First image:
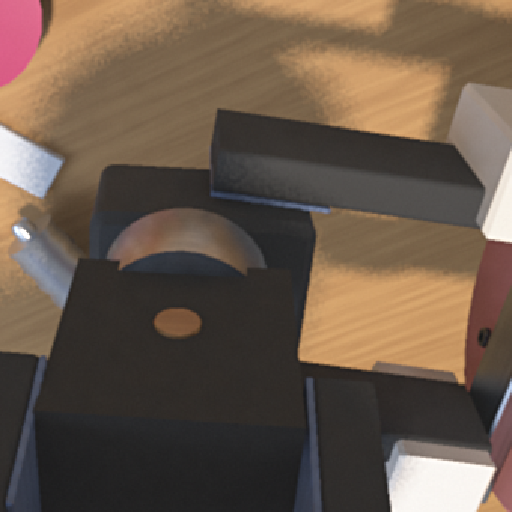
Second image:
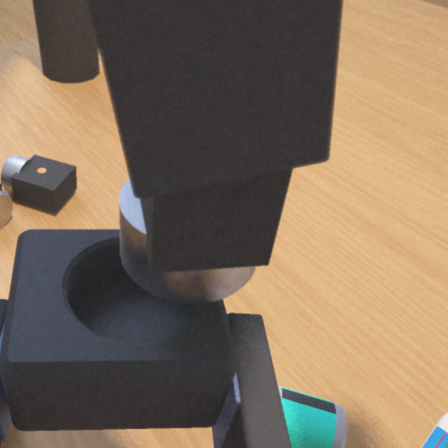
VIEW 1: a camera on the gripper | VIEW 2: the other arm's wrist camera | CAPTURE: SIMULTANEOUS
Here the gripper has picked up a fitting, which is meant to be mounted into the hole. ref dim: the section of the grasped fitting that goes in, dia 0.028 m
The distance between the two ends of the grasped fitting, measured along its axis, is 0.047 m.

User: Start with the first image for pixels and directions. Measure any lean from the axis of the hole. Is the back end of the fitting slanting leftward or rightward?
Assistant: It slants leftward.
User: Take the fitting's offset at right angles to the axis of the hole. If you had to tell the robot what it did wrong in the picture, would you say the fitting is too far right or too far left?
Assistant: I'd say it's too far left.
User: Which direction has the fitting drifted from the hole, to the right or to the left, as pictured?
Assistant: It has drifted to the left.
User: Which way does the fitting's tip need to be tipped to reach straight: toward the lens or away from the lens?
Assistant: Away from the lens, by 3°.
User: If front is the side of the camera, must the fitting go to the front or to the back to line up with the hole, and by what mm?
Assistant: To the back, 11 mm.
